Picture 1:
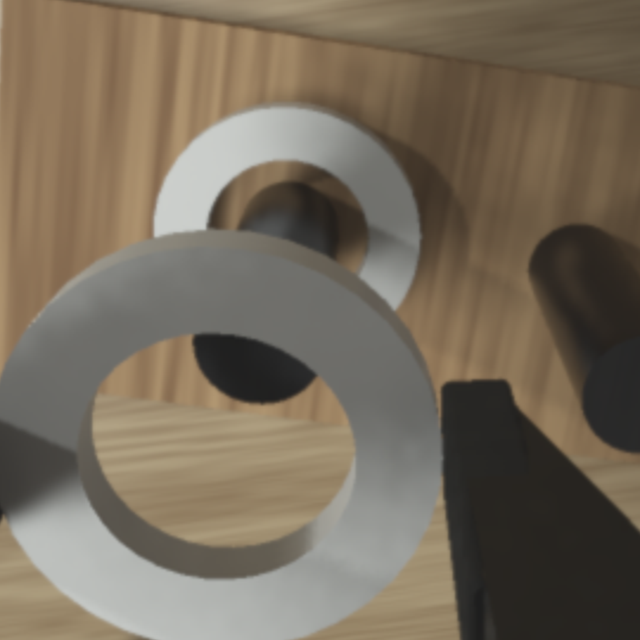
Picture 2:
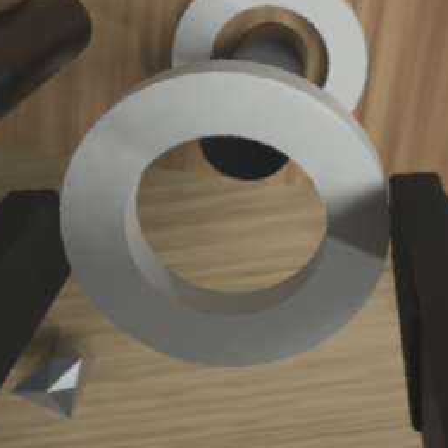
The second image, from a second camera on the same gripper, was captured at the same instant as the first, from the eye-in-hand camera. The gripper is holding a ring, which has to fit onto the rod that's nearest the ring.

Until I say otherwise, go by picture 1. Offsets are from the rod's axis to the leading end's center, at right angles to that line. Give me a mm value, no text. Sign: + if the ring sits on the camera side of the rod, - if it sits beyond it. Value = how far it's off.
0.7

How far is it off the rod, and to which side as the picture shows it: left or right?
1.3 mm to the left
